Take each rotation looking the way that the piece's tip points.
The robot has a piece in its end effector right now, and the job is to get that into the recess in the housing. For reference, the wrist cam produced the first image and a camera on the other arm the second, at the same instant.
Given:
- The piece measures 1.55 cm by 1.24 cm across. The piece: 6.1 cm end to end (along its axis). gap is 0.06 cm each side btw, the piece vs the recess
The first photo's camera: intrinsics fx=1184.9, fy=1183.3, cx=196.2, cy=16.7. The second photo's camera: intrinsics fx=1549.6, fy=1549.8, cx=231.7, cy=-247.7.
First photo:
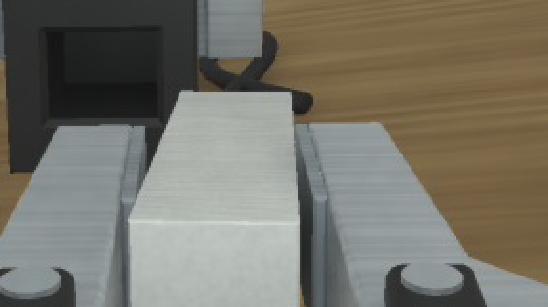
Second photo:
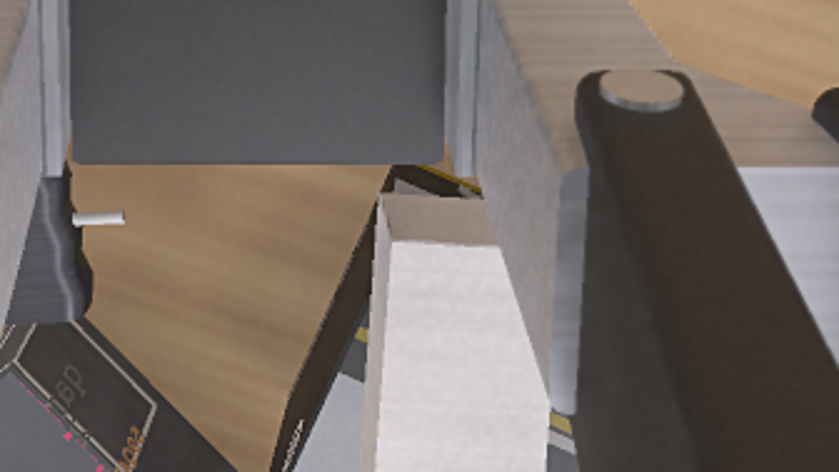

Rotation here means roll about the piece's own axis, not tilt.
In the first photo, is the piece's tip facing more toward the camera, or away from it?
away
